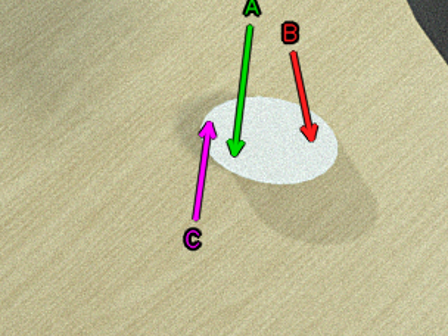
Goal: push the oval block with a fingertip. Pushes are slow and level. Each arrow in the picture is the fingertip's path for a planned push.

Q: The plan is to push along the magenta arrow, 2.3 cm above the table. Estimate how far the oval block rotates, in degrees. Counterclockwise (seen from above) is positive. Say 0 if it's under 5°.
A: -20
